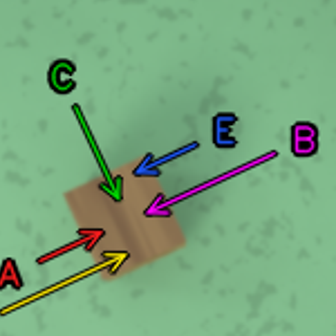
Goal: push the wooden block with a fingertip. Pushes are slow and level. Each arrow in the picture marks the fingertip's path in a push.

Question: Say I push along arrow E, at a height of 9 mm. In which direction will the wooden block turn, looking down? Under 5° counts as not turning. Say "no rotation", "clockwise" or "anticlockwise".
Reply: anticlockwise

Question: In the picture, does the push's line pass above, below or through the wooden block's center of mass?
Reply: Above it

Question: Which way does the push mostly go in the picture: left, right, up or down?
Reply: left

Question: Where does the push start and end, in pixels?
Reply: From (195, 144) to (137, 172)
